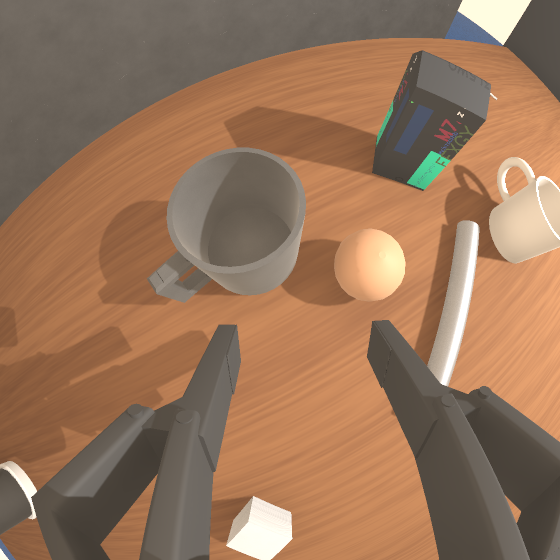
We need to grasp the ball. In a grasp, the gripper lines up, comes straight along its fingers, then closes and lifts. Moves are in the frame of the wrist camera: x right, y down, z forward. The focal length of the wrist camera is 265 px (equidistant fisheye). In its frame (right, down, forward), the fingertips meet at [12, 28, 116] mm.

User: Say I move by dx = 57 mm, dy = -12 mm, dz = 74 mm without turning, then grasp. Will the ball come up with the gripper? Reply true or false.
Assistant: false
